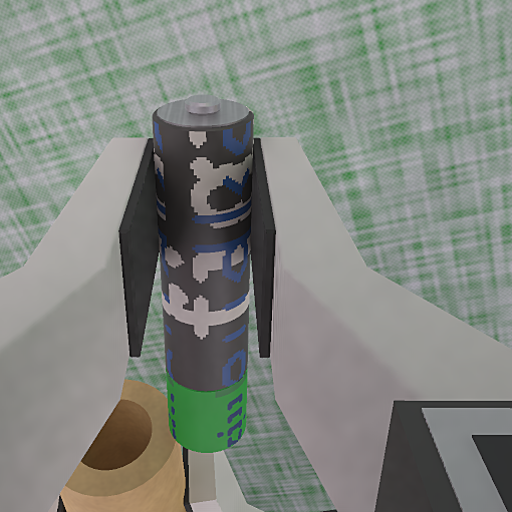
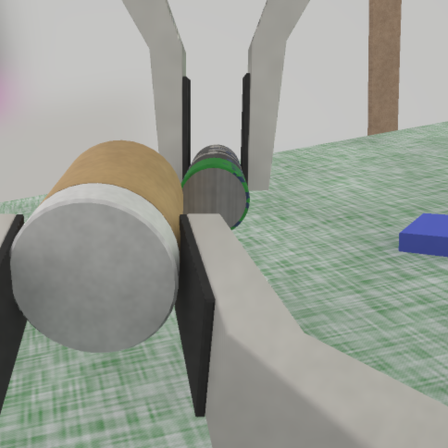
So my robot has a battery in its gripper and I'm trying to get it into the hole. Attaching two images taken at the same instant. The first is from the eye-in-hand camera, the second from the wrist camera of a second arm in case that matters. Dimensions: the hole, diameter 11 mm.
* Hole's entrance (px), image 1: (112, 432)
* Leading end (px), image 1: (207, 423)
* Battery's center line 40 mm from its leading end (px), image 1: (203, 147)
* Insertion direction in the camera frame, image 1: [0.05, 0.81, 0.58]
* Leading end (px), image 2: (212, 201)
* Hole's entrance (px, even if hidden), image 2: (121, 201)
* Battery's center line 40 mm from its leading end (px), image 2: (215, 170)
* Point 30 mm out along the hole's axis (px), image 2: (140, 152)
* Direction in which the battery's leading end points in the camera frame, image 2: [-0.18, 0.29, -0.94]
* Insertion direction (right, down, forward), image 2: [-0.13, 0.44, -0.89]
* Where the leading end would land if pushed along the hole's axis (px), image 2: (212, 203)
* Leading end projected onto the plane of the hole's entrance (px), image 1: (207, 427)
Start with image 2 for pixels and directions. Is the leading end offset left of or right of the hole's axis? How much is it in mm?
Right, 13.0 mm
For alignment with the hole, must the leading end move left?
Yes
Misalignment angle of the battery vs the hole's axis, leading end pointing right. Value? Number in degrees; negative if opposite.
-4
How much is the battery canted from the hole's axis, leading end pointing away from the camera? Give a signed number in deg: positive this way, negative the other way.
-9
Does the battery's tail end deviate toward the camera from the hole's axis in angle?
No
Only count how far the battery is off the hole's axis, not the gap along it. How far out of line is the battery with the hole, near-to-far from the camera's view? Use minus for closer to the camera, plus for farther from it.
-1.7 mm
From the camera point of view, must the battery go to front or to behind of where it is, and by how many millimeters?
To behind, 1.7 mm
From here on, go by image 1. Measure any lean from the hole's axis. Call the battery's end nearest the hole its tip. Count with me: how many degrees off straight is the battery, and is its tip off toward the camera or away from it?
8 degrees, toward the camera.
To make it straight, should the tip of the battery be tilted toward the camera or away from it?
The tip should be tilted 8° away from the camera.
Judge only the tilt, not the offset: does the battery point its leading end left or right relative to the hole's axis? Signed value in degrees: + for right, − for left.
-4
